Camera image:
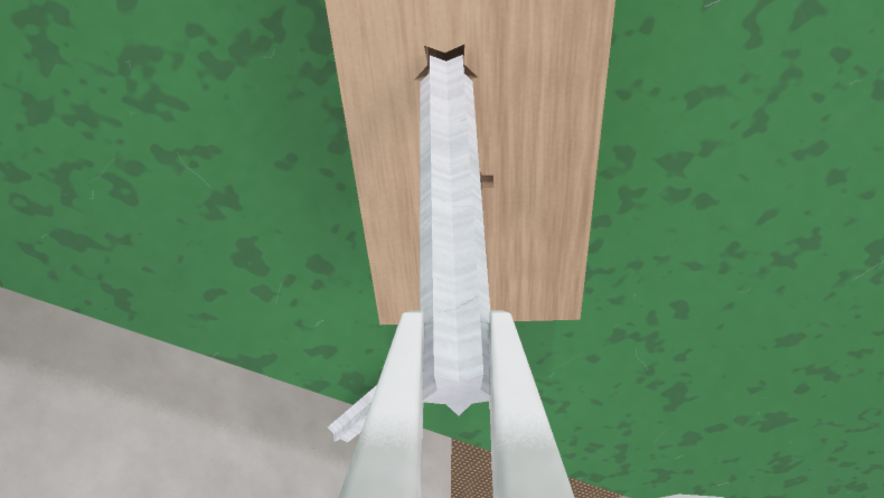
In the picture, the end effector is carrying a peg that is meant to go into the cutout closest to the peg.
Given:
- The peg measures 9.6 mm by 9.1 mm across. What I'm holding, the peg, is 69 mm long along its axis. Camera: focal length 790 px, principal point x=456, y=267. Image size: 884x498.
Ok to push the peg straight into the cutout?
No. Roll the peg 2° counterclockwise, as seen from its back end. Then slide it straight in.

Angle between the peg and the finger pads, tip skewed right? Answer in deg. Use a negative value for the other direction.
-2

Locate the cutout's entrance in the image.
x=445, y=69

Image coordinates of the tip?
x=446, y=74

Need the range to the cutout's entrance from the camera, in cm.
15.0 cm

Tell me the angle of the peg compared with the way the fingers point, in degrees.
2°

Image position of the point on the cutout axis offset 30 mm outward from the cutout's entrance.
x=444, y=171

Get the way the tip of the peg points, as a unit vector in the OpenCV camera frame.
[-0.03, -0.74, 0.68]

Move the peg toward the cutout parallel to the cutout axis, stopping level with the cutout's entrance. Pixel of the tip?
x=446, y=67
